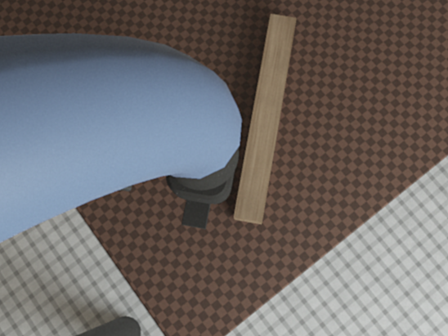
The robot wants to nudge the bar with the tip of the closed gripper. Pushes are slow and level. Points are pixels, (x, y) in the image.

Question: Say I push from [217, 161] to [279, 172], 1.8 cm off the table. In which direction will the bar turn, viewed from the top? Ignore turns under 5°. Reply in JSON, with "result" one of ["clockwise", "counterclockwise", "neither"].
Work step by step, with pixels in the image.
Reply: In the image, it goes mostly right.
The center of mass is at [266, 116].
The push's line passes below the center of mass.
Pushing right, below the center of mass, turns it counterclockwise.
Answer: {"result": "counterclockwise"}
